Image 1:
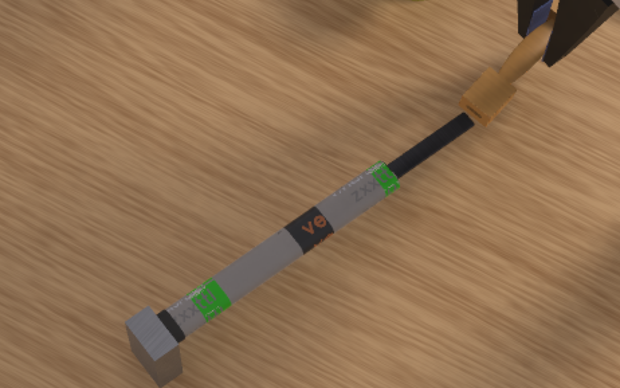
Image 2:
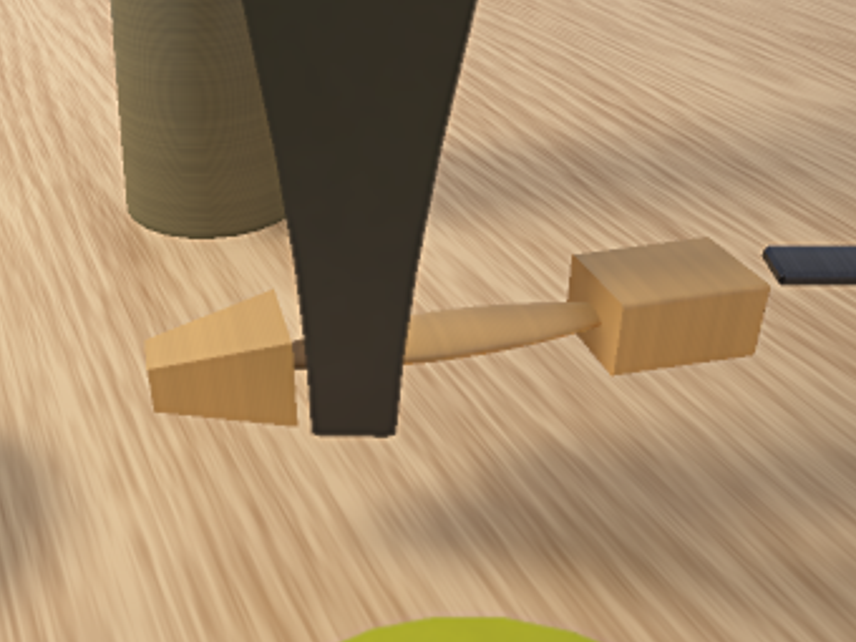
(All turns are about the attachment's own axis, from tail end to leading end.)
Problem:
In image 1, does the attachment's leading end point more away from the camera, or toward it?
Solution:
Toward
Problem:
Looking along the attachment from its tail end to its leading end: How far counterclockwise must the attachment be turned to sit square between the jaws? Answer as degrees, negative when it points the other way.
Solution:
-5
